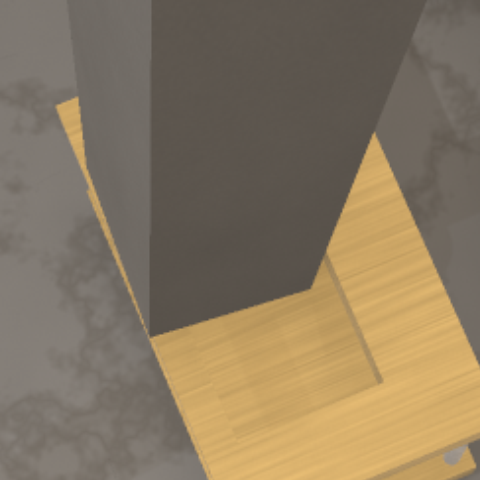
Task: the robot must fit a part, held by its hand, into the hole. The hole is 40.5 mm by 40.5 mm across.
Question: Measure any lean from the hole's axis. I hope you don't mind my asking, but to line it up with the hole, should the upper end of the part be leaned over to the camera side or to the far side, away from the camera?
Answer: Far side
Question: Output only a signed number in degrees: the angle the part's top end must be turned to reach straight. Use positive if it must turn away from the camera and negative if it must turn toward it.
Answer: 5
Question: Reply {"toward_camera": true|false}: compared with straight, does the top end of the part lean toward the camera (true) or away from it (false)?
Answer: {"toward_camera": true}
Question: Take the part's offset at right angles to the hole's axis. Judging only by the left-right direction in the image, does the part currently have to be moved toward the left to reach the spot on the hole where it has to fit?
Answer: No
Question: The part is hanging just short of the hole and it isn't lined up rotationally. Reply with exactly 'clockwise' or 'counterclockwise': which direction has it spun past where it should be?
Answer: clockwise
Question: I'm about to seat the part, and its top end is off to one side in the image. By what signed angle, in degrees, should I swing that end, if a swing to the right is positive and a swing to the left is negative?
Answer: -10°
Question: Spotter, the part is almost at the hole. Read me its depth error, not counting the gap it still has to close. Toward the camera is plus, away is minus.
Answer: -17.3 mm
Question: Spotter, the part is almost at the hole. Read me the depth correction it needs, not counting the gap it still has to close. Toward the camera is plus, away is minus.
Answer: +17.3 mm
